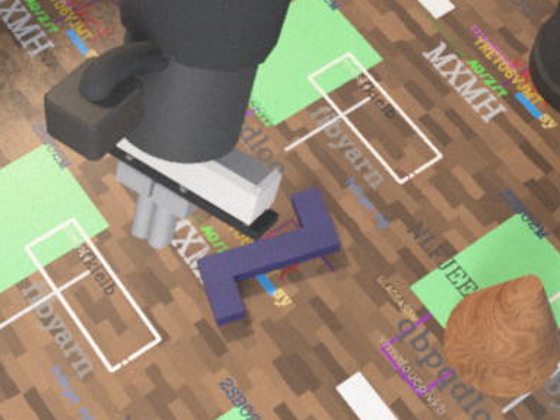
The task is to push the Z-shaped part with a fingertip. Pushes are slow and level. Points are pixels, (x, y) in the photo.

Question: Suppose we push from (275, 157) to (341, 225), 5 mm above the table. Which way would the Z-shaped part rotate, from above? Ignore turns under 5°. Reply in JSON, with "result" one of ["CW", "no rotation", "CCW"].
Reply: {"result": "CW"}
